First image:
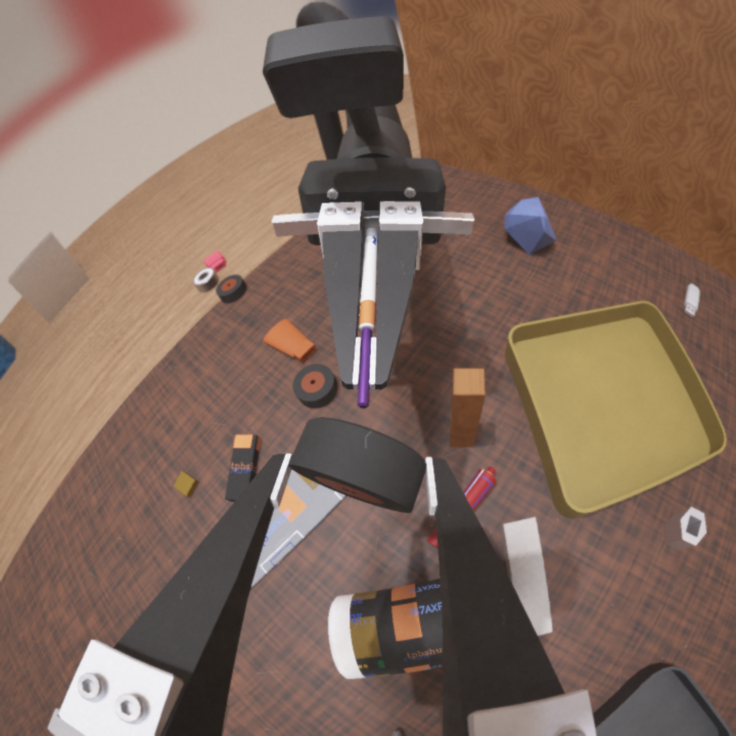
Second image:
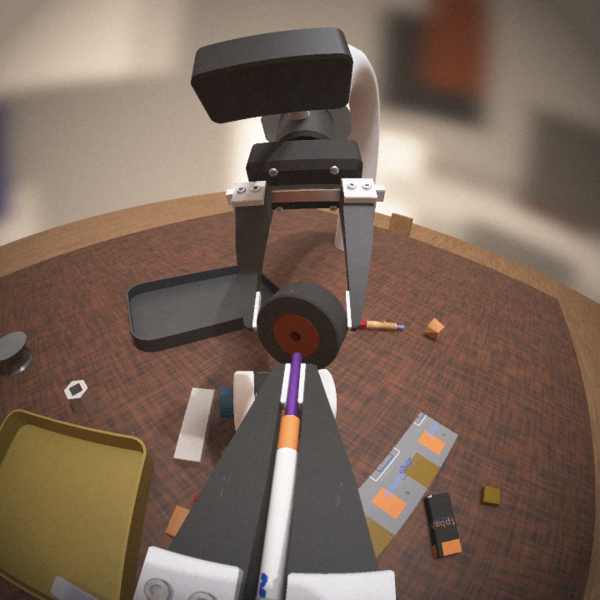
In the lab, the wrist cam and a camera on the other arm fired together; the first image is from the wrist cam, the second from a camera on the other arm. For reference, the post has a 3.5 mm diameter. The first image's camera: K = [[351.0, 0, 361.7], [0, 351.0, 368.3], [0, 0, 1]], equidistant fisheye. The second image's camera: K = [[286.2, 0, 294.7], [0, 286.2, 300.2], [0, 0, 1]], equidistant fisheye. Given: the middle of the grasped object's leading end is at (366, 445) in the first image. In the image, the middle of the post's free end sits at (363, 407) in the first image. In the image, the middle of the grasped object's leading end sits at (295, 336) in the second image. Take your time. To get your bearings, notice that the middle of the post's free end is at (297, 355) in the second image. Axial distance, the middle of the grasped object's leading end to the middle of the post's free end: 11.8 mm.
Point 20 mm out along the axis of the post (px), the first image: (359, 472)
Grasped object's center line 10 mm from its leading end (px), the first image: (354, 478)
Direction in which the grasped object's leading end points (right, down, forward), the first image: [0.35, -0.84, 0.42]
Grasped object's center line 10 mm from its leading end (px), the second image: (304, 324)
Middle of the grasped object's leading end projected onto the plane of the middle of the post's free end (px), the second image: (293, 355)
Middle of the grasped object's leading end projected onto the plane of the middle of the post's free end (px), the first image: (368, 407)

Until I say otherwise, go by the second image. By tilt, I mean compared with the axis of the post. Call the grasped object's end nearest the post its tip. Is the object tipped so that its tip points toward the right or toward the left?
Its tip points toward the left.

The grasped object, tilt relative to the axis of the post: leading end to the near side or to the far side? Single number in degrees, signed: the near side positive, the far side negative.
+1

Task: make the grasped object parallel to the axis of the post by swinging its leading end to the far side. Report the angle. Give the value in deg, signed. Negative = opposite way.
+1

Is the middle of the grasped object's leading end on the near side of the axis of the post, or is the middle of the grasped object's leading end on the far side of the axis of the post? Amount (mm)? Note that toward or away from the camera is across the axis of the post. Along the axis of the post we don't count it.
1 mm to the far side

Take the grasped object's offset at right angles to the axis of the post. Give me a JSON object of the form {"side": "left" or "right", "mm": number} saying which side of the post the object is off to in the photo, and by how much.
{"side": "left", "mm": 1}

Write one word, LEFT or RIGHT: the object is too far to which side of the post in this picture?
LEFT
